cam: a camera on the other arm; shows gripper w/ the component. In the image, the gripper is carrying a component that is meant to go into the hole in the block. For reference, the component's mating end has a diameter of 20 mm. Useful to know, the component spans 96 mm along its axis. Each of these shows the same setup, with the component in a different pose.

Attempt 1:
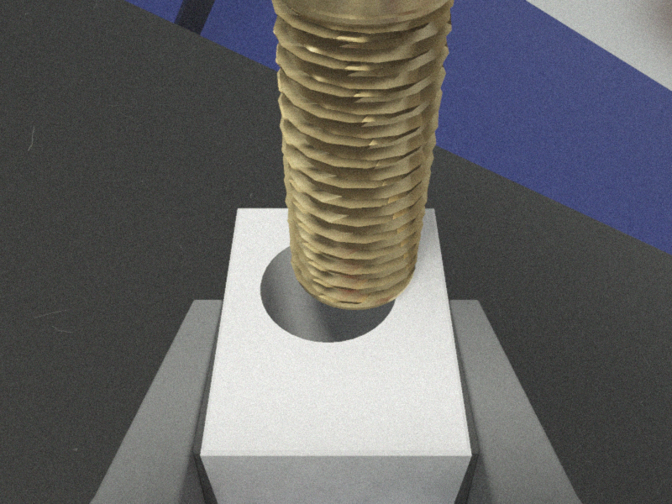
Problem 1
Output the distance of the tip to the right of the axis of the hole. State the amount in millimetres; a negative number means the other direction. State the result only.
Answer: 3.9
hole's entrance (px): (328, 285)

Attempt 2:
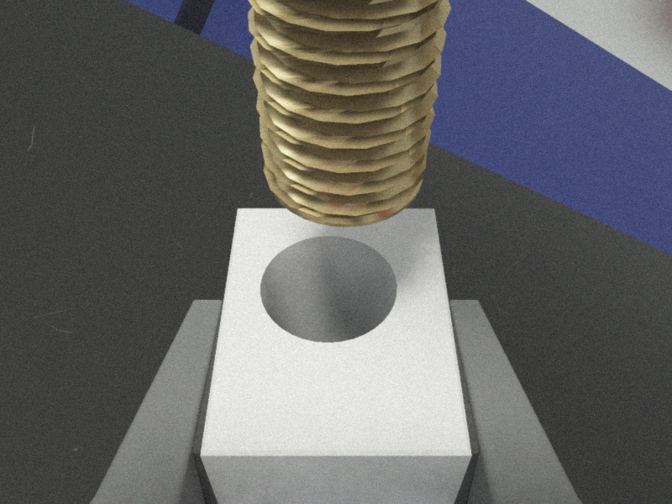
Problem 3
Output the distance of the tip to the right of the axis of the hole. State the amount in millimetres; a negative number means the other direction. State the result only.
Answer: 2.2
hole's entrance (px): (328, 285)

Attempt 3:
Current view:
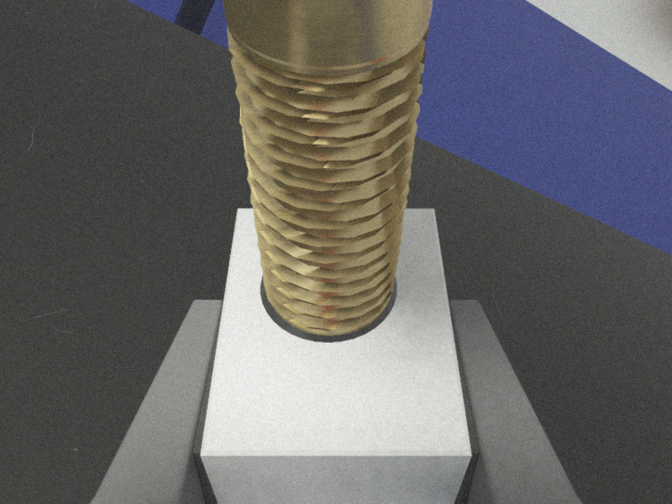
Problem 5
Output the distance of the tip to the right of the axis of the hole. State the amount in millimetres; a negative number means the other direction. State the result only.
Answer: 0.2
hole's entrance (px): (328, 285)

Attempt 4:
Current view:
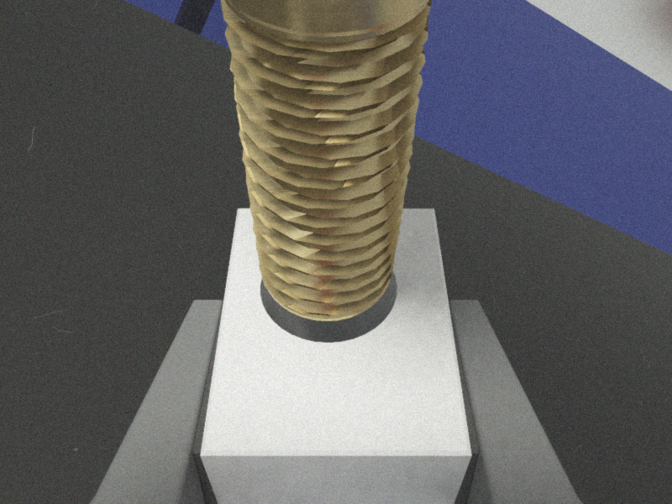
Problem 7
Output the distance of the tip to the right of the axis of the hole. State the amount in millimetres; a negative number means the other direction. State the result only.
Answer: -0.2
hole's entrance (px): (328, 285)

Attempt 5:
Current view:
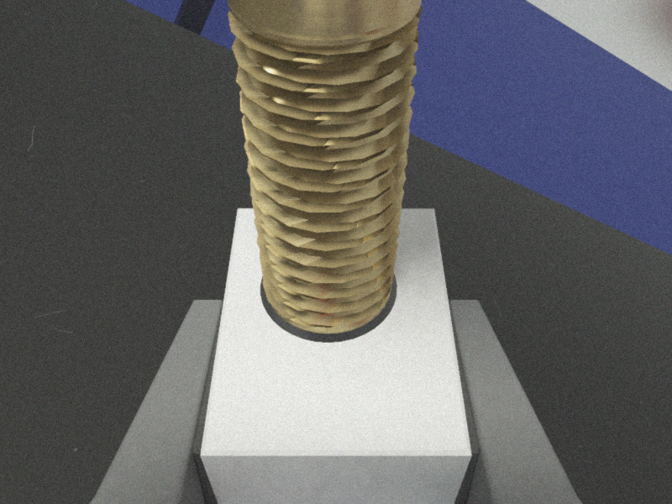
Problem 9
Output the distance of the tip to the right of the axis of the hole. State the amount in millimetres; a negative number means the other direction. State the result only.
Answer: 0.0
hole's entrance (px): (328, 285)

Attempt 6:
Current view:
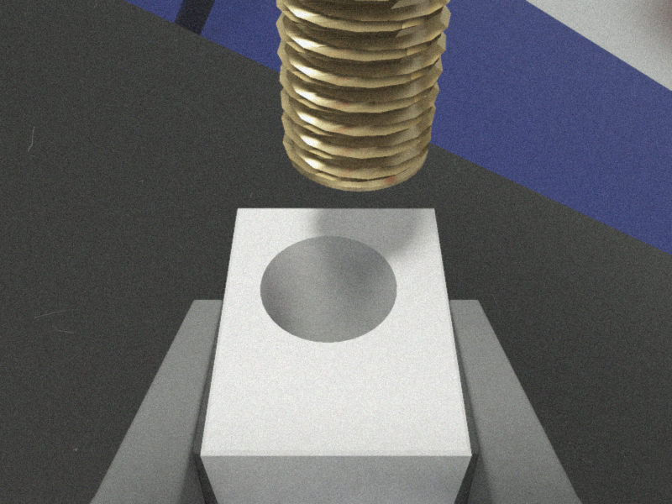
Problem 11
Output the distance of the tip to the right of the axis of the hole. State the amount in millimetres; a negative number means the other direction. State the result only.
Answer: 3.8
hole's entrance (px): (328, 285)

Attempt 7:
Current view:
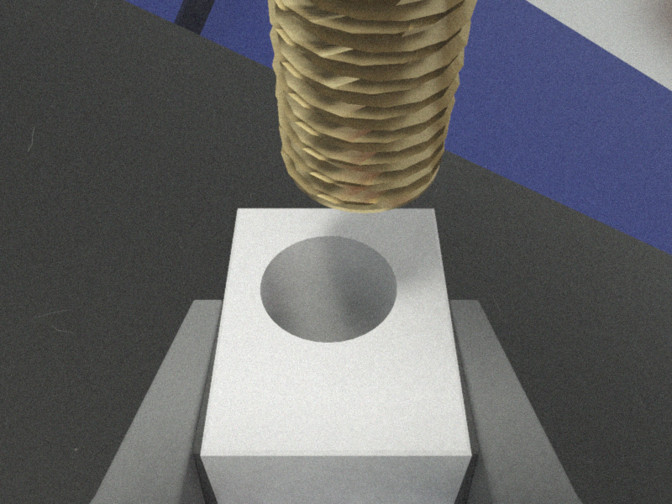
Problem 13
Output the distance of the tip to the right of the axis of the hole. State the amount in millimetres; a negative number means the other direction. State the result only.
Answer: 4.4
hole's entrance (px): (328, 285)

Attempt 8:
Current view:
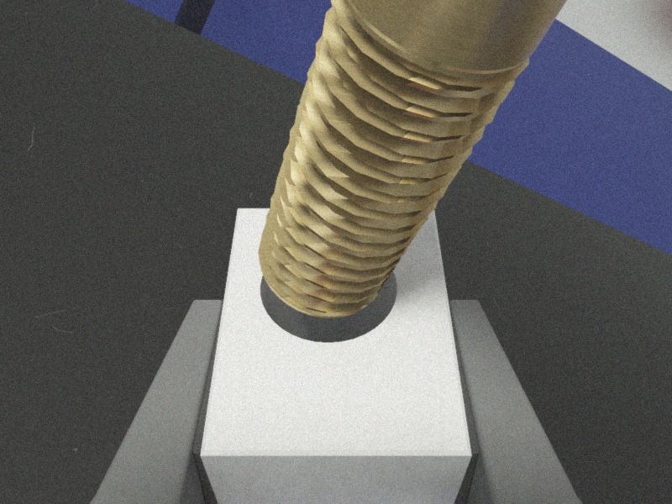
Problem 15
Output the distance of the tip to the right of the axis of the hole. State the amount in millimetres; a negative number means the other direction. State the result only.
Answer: -1.0
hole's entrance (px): (328, 285)
